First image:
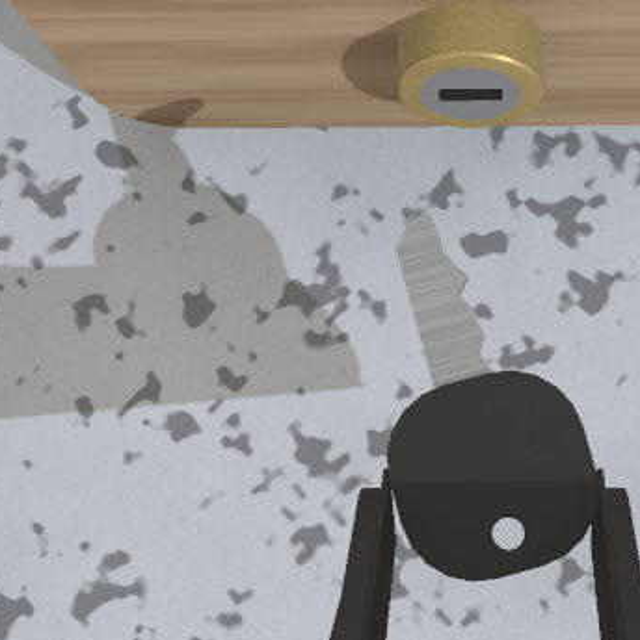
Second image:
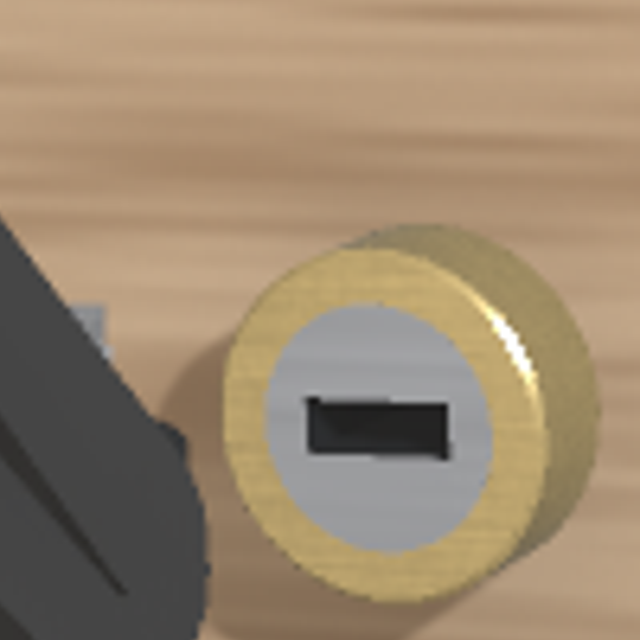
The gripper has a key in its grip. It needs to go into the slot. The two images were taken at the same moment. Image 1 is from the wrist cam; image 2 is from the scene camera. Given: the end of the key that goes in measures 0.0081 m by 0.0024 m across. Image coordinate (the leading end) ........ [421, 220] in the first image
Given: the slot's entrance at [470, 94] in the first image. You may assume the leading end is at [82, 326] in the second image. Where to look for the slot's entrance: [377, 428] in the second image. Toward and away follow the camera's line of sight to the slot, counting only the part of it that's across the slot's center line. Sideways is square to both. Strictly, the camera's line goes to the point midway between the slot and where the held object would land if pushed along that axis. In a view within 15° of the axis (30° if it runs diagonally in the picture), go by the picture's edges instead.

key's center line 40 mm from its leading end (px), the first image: [506, 527]
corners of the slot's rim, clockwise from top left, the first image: [438, 89], [502, 88], [502, 100], [439, 100]
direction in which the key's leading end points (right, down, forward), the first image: [-0.27, -0.96, 0.10]
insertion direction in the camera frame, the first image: [0.00, -0.99, 0.15]
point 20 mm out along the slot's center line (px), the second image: [212, 509]
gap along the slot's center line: 22.5 mm
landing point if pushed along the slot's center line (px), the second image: [275, 245]
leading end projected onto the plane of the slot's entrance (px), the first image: [423, 54]

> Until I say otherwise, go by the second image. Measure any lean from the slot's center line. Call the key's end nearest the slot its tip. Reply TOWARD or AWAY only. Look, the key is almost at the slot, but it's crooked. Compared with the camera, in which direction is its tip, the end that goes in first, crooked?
AWAY

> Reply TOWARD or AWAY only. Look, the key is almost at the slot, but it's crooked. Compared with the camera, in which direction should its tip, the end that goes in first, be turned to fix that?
TOWARD

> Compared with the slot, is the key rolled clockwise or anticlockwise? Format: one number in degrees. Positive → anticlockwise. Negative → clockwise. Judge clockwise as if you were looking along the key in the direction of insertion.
-1

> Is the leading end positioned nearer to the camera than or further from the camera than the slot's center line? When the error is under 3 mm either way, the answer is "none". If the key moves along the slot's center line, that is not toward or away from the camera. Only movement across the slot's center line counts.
none

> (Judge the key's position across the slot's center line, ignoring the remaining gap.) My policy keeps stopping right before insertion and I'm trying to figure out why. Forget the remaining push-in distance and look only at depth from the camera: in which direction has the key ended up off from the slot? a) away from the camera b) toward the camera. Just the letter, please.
a

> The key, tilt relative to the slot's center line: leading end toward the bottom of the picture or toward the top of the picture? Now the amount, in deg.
up, 9°

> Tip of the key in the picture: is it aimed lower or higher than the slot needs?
higher

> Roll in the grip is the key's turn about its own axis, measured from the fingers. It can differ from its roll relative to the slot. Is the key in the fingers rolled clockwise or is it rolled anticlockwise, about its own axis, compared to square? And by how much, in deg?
clockwise, 1°
